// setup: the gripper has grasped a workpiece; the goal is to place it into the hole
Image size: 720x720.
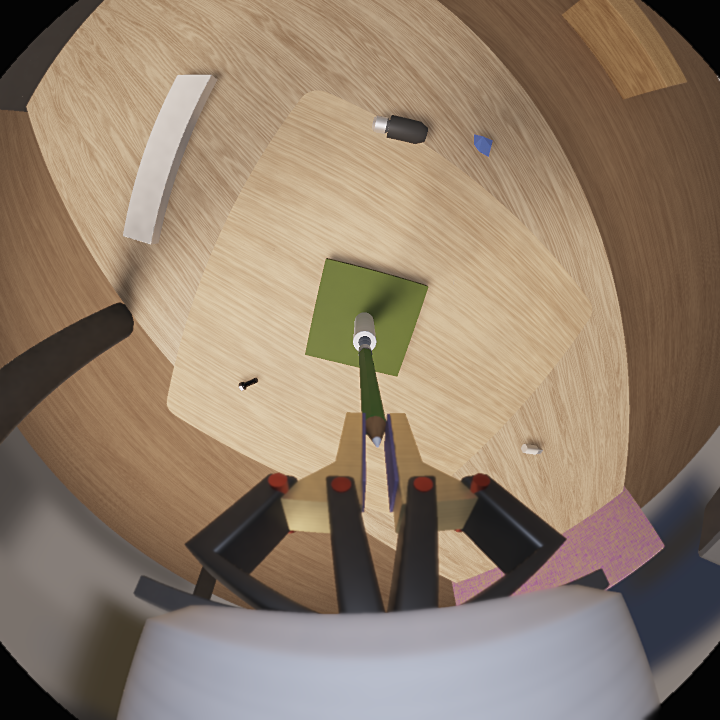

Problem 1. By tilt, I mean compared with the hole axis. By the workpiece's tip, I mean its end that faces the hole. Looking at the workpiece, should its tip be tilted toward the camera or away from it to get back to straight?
toward
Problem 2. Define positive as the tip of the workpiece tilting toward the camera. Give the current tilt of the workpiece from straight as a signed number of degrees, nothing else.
-9
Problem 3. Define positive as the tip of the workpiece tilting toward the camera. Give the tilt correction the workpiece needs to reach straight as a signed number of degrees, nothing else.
9
